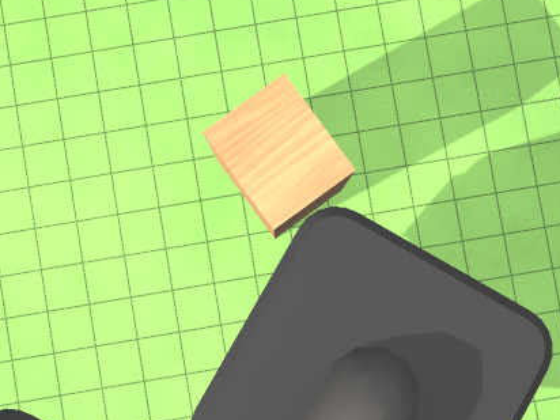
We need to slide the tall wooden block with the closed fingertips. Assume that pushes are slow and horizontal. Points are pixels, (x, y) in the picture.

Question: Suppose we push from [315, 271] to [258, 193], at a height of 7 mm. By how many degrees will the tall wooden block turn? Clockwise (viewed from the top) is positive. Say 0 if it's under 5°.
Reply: 51
